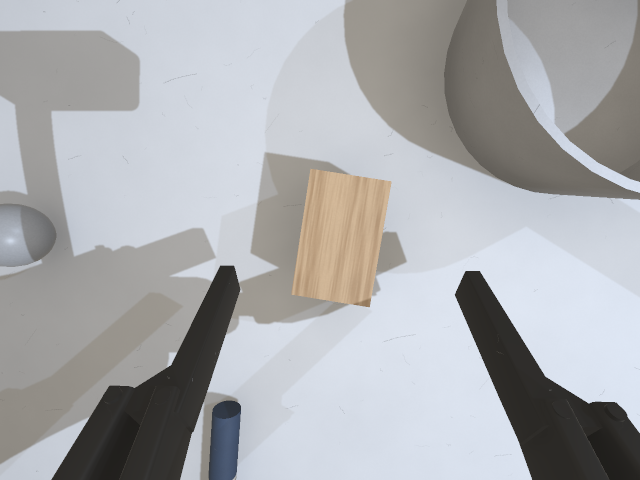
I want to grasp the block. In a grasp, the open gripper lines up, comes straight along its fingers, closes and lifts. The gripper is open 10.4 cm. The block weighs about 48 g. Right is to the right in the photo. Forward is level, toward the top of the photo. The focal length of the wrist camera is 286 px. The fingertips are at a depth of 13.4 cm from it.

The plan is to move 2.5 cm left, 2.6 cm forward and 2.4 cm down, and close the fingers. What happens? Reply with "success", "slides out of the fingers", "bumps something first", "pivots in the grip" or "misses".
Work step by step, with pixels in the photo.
Open fingertips: (204, 222) and (394, 226)
Their height above the table: 1.1 cm
Way in: clear.
The fingers overlap it by 3.8 cm from their tips.
Width at the pads: 3.6 cm
Once gripped, the pads press on it head-on.
Weight: about 48 g
Center of mass: (338, 236)
The pads can hold that.
Answer: success
